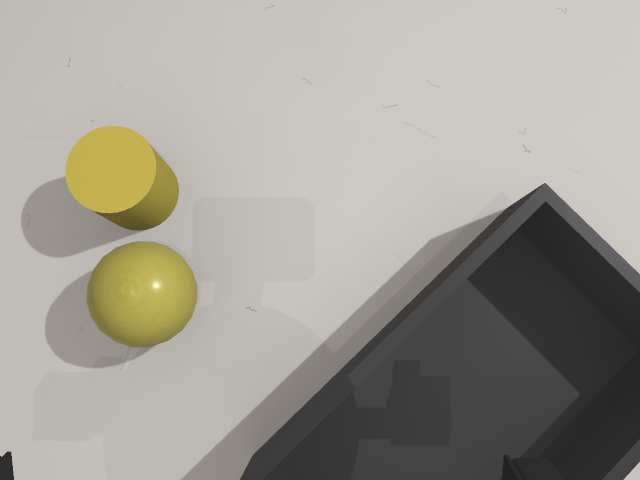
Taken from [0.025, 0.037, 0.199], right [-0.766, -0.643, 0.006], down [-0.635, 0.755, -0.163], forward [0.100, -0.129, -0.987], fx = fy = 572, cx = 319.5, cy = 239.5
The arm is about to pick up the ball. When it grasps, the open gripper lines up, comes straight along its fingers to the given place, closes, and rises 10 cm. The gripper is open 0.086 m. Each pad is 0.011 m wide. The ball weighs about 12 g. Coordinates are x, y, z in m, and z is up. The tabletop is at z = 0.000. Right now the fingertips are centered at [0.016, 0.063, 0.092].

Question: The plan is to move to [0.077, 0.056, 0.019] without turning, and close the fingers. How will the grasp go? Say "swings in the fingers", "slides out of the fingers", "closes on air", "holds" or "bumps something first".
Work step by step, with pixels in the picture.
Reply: Open fingertips: [13, 271] and [286, 273]
Their height above the table: 0.019 m
Way in: clear.
The fingers overlap it by 0.016 m from their tips.
Width at the pads: 0.032 m
Once gripped, the pads press on it about 10° from head-on.
Weight: about 12 g
Center of mass: [143, 293]
The pads can hold that.
Answer: holds

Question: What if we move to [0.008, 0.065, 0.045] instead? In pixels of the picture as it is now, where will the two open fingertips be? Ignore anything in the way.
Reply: [127, 460] and [461, 462]

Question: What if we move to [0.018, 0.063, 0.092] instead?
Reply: [7, 472] and [493, 474]
